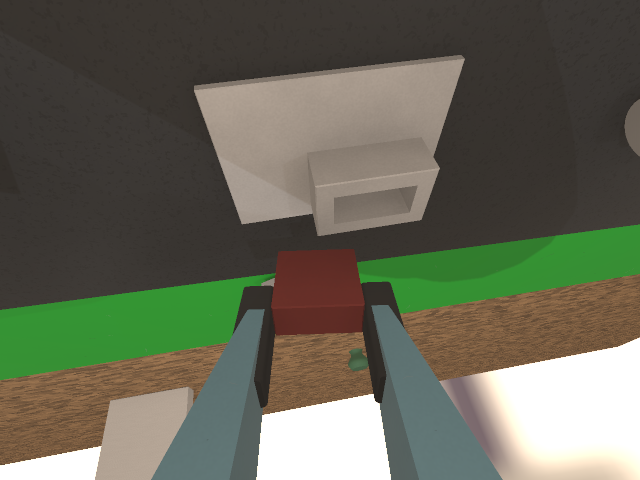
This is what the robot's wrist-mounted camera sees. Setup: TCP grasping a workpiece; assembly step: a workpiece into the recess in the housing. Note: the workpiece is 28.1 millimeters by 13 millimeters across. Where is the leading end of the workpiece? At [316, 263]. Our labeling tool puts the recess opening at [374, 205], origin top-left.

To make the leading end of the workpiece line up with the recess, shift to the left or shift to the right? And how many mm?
right, 26.0 mm
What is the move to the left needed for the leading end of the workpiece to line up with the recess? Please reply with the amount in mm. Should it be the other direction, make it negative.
-26.0
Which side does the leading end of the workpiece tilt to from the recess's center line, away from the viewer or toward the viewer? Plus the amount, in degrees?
away, 20 degrees
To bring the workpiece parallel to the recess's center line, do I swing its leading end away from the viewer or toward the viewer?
toward
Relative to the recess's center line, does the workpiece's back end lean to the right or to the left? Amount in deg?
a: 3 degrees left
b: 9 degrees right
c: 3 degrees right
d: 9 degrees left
a
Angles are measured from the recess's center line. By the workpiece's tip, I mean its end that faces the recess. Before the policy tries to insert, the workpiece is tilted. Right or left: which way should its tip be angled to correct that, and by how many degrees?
Left, 3 degrees
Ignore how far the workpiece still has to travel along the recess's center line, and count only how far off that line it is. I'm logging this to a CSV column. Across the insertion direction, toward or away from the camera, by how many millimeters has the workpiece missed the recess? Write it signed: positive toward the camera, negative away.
-14.9
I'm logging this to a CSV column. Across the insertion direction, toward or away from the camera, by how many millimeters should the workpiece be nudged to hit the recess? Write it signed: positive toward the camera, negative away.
14.9
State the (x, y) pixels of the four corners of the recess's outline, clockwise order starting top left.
[334, 197], [417, 185], [409, 212], [333, 224]
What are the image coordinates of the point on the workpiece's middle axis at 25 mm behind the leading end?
[318, 312]
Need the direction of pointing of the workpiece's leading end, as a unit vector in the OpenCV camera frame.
[-0.03, -0.57, 0.82]
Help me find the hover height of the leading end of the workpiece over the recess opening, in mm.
7.5 mm
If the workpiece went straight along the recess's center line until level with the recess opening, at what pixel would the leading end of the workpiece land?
[313, 247]
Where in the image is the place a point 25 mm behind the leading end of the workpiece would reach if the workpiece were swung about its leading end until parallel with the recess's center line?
[328, 324]
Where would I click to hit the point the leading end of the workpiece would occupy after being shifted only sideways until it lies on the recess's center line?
[380, 221]
